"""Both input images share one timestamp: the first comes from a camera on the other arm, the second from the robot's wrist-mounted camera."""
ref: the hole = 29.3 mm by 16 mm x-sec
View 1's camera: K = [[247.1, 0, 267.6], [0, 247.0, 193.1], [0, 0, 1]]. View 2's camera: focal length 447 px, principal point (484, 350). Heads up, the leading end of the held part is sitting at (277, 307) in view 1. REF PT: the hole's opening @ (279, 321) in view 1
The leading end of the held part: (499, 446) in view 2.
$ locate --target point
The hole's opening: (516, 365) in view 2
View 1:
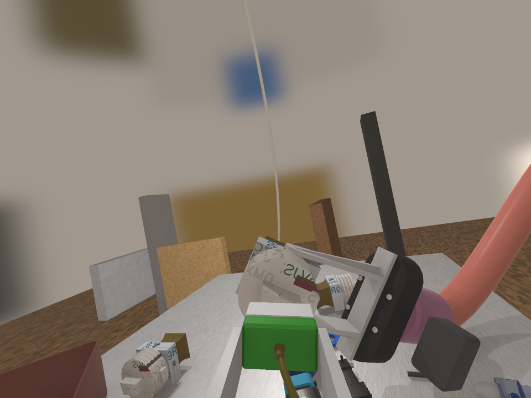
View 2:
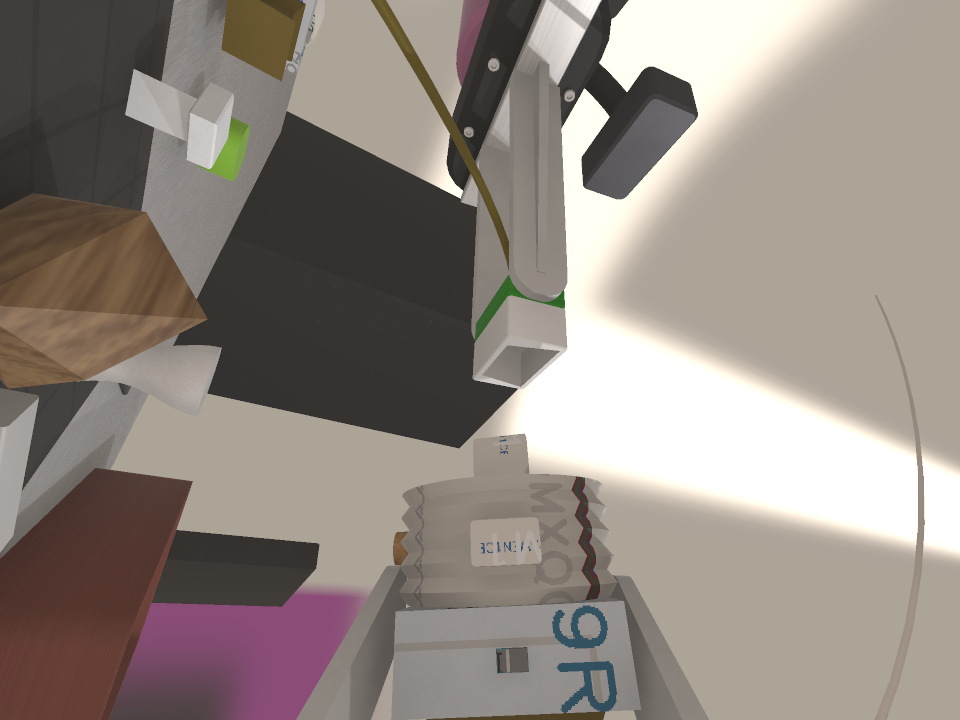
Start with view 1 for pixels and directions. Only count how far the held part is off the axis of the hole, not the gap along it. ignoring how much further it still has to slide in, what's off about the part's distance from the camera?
it's too far

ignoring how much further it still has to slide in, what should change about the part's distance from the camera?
make it closer

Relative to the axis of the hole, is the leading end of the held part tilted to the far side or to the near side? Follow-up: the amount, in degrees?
5° to the far side

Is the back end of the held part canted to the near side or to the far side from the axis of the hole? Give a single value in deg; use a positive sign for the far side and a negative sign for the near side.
-5

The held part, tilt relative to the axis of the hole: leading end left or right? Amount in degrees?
1° right

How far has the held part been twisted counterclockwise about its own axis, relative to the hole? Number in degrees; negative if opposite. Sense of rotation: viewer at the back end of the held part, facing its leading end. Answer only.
+23

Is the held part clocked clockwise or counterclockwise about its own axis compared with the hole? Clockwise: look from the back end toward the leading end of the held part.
Counterclockwise
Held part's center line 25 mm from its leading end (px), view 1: (277, 289)
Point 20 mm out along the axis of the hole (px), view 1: (280, 305)
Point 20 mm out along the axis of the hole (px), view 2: (516, 424)
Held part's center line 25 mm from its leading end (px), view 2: (504, 537)
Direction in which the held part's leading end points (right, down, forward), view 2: [-0.04, -0.89, 0.45]
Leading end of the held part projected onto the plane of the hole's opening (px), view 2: (501, 365)
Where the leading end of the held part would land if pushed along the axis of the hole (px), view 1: (276, 330)
